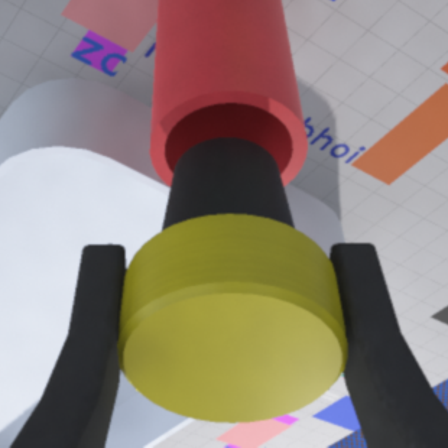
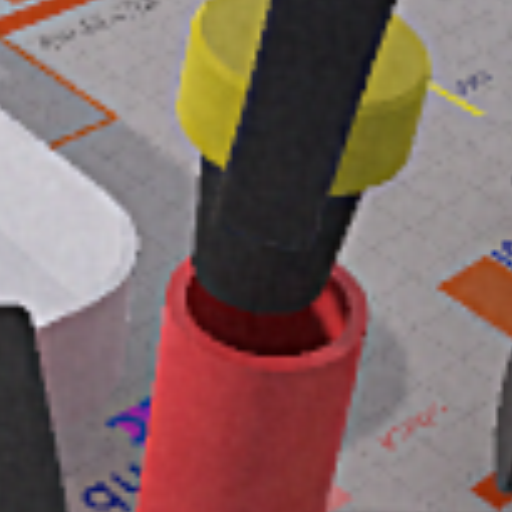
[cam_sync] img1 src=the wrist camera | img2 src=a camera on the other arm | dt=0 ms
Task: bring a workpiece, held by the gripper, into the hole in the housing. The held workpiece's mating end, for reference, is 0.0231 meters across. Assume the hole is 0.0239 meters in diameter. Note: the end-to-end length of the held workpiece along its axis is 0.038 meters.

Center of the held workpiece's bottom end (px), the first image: (226, 178)
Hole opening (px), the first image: (228, 151)
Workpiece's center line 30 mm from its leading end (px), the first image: (230, 315)
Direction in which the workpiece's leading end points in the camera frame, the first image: [0.02, -0.59, 0.81]
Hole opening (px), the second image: (267, 302)
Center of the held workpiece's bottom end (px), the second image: (258, 270)
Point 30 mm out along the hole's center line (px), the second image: (295, 127)
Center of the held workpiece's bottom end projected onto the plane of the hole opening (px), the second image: (254, 296)
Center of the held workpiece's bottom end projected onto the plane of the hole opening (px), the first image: (225, 159)
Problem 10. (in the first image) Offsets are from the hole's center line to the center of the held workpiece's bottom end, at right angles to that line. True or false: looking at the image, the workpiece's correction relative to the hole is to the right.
True
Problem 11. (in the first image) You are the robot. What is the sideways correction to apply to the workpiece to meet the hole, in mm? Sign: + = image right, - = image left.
+0.7 mm
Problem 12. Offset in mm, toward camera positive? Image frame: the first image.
-2.0 mm
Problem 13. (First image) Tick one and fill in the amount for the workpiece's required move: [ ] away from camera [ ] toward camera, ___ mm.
Toward camera, 2.0 mm
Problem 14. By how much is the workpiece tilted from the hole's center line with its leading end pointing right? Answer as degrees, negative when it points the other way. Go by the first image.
+1
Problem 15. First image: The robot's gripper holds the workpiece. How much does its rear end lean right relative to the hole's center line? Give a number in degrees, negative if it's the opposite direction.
-1
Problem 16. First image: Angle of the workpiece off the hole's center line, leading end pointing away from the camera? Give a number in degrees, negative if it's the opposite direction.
+4
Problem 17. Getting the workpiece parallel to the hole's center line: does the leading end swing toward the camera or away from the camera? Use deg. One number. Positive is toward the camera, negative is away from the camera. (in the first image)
+4
